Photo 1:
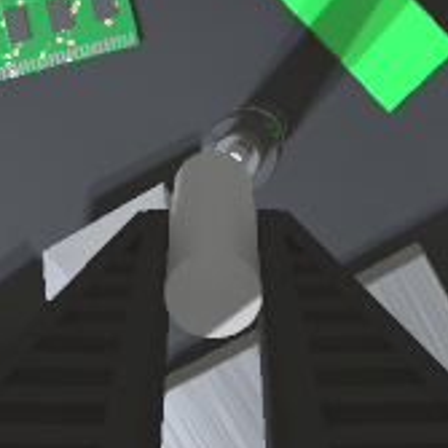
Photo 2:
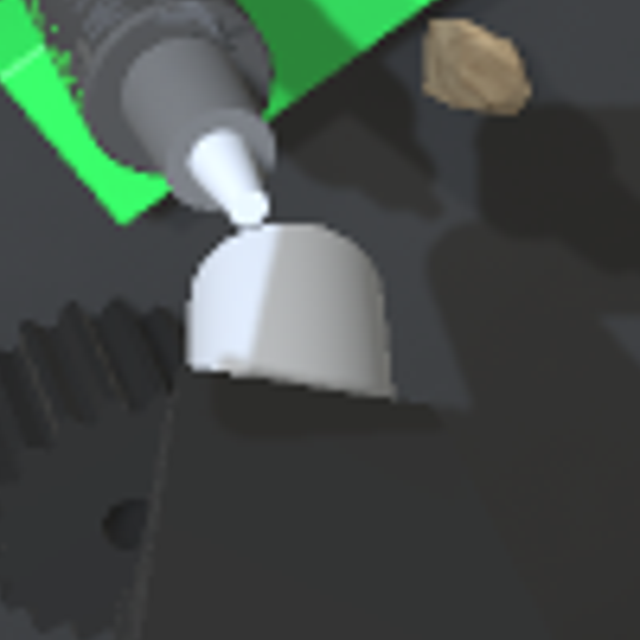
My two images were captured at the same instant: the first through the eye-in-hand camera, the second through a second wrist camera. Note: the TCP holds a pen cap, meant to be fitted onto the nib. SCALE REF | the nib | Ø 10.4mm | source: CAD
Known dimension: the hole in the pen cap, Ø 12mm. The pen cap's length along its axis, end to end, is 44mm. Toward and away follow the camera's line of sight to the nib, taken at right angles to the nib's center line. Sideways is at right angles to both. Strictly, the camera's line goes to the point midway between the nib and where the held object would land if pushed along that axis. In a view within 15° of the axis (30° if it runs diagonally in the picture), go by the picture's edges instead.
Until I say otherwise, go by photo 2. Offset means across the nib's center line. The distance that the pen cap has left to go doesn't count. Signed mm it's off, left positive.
1.1 mm

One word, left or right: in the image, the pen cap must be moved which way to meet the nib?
right

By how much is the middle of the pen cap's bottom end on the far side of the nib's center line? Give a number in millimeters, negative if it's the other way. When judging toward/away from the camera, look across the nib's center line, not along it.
-3.8

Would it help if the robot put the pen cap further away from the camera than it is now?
Yes

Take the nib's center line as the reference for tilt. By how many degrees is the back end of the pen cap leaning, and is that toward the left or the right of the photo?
15°, toward the left.

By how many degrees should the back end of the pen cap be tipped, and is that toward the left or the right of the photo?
15°, toward the right.

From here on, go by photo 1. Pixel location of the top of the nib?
(233, 161)

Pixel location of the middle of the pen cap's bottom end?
(213, 186)

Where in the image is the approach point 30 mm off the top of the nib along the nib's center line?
(220, 175)

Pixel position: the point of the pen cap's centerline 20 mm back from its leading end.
(213, 230)

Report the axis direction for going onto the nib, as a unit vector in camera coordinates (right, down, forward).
[0.09, -0.08, 0.99]

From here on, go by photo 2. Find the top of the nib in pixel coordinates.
(249, 208)

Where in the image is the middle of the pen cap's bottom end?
(286, 301)

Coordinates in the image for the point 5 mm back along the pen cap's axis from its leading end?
(288, 341)

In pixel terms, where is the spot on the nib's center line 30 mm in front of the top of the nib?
(372, 419)

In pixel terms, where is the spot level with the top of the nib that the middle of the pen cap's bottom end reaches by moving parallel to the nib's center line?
(217, 181)

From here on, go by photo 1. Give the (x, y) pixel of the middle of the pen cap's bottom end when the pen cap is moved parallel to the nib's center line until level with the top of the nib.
(221, 177)
